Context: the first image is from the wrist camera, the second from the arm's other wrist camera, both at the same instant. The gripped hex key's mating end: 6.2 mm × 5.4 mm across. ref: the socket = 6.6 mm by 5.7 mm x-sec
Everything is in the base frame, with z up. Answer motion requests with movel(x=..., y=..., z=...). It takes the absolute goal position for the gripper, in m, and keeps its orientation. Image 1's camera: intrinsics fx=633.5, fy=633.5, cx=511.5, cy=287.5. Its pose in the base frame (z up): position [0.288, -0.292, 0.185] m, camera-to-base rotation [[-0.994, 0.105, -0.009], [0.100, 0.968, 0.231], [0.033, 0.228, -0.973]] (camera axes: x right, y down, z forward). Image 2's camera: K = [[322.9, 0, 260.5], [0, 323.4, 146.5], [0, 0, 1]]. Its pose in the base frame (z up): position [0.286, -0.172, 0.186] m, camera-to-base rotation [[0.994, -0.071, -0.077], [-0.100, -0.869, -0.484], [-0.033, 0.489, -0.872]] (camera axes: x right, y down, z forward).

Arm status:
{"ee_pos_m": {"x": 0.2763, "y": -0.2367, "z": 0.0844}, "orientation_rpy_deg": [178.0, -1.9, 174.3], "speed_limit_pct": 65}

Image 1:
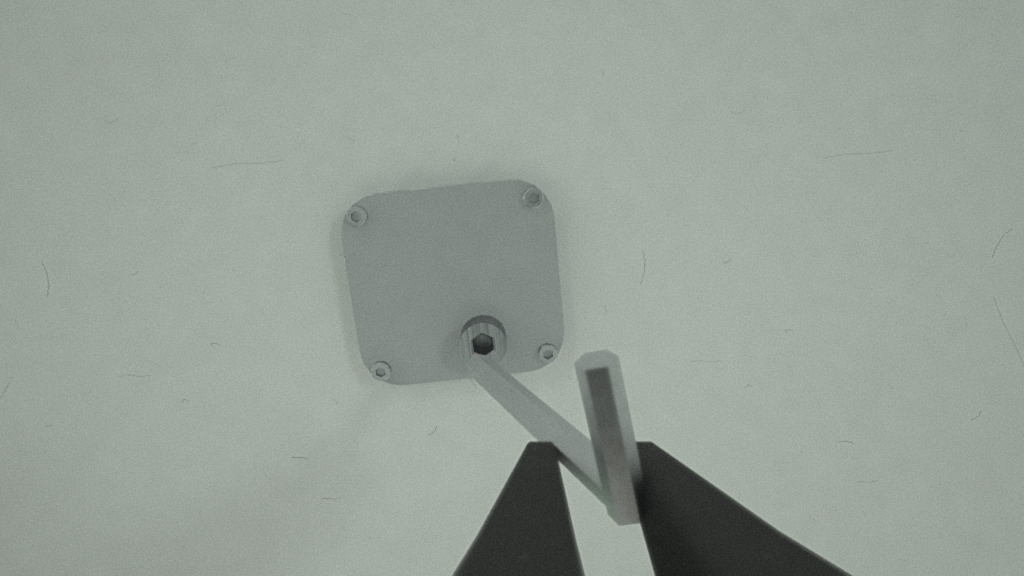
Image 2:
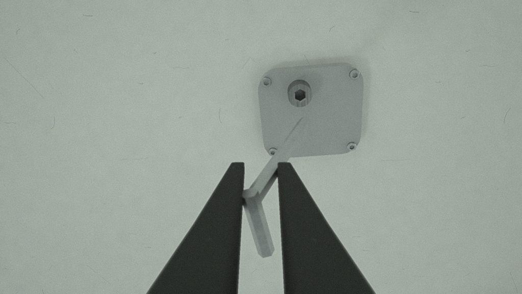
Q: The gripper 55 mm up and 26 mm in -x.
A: movel(x=0.2503, y=-0.2367, z=0.1394)

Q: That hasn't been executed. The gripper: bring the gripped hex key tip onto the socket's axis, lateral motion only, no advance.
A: movel(x=0.2757, y=-0.2328, z=0.0844)
